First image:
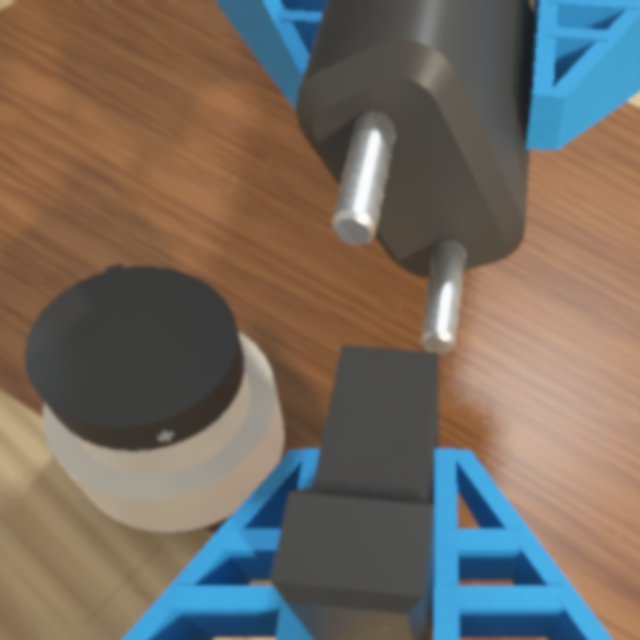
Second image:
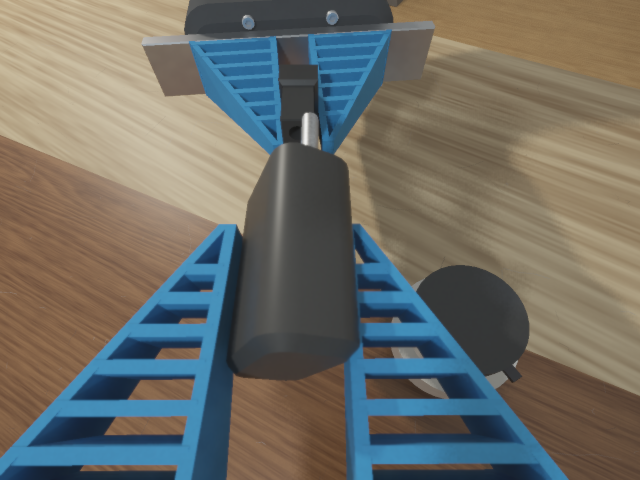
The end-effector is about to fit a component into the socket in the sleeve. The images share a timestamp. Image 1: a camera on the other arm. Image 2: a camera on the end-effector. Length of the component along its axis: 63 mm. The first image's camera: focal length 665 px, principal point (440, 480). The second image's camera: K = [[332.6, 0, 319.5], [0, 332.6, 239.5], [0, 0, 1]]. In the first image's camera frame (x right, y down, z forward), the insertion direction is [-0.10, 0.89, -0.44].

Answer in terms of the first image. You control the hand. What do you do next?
Twist the component 26 degrees counterclockwise, as seen from its back end. Move the component 2.2 mm right and 12.9 mm to the far side. Then push it straight in.
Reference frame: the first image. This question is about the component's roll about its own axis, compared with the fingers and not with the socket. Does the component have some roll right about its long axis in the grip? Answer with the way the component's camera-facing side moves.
No
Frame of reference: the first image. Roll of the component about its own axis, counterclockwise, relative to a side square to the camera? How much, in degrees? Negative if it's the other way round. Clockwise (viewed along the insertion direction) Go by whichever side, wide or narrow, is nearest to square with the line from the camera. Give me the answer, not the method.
-36
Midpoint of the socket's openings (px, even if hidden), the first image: (398, 419)
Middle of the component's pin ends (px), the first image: (399, 294)
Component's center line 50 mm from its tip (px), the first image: (445, 25)
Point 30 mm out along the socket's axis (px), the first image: (426, 239)
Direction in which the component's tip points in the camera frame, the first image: [-0.10, 0.89, -0.44]
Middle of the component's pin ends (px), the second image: (296, 142)
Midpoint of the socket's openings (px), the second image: (299, 155)
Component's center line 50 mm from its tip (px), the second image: (289, 306)
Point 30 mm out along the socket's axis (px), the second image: (296, 229)
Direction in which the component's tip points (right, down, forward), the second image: [0.00, -0.85, 0.52]
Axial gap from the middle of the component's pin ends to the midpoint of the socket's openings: 8.2 mm
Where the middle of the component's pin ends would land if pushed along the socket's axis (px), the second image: (297, 123)
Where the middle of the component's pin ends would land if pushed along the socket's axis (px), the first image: (389, 354)
